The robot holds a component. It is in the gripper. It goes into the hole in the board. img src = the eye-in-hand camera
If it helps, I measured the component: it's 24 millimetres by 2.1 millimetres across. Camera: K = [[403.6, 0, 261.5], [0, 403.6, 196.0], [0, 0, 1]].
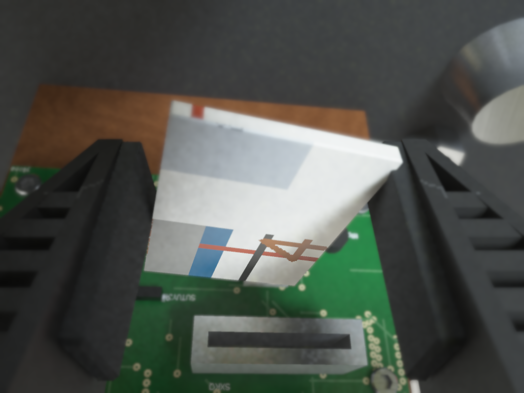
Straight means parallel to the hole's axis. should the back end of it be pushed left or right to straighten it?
left
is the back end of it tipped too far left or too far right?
right
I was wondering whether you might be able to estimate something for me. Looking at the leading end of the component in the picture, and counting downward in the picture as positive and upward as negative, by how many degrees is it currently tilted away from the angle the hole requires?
+7°
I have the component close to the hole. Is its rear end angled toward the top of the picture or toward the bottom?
Top
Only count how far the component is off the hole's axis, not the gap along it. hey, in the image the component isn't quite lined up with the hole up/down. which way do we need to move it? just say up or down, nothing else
down
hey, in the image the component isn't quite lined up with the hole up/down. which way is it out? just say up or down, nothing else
up
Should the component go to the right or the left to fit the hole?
It should go to the right.
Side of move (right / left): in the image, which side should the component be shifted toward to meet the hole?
Right
